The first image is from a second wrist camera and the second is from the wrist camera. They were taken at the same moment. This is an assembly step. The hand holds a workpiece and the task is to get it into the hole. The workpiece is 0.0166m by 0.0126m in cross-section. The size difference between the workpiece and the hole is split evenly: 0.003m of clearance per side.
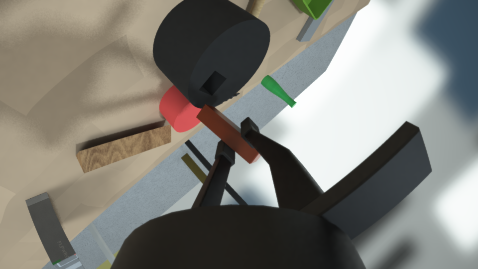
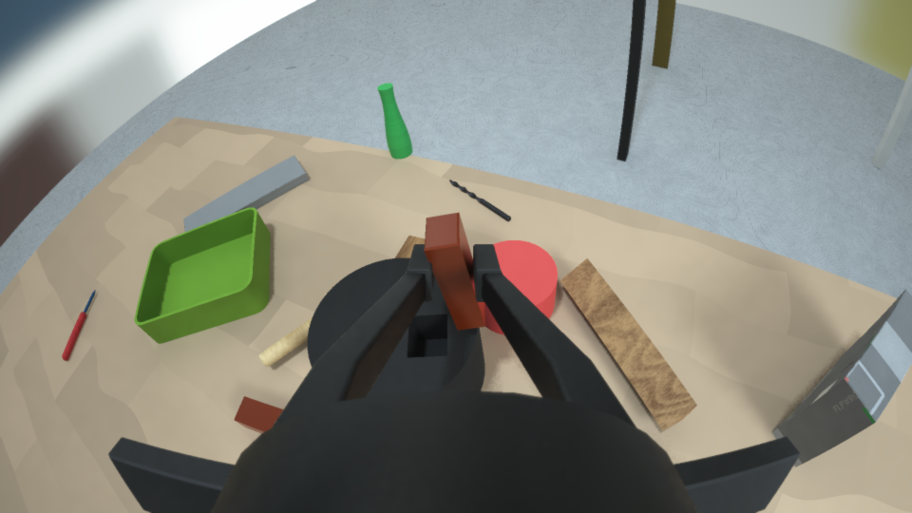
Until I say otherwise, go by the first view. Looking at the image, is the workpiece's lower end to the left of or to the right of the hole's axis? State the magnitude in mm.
19.9 mm left
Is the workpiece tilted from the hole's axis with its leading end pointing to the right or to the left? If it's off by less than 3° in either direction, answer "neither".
left
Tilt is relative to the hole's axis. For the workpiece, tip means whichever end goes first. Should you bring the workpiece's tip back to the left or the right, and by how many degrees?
The right, 5°
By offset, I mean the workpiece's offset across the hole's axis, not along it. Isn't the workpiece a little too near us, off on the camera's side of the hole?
No
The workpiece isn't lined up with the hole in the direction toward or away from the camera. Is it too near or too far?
Too far
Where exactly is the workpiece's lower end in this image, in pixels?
(205, 111)
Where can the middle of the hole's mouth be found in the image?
(213, 83)
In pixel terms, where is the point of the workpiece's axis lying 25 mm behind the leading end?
(227, 130)
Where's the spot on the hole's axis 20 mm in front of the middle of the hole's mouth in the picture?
(230, 100)
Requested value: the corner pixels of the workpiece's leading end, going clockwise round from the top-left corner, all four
(204, 104), (213, 107), (205, 118), (196, 116)
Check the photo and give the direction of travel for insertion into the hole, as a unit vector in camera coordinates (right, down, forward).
[-0.68, -0.68, 0.26]
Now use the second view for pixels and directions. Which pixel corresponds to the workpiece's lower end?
(471, 313)
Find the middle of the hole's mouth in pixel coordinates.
(427, 335)
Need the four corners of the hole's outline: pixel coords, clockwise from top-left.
(409, 316), (447, 313), (447, 355), (406, 357)
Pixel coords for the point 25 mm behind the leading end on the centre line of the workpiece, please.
(459, 281)
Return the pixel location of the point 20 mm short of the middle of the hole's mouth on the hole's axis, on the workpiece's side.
(419, 312)
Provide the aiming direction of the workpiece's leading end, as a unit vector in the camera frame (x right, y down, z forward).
[0.22, 0.65, 0.73]
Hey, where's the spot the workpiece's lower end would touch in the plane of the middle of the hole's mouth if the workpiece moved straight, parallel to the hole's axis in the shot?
(472, 321)
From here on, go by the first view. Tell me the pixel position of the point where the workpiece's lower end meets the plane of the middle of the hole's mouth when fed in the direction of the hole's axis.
(199, 105)
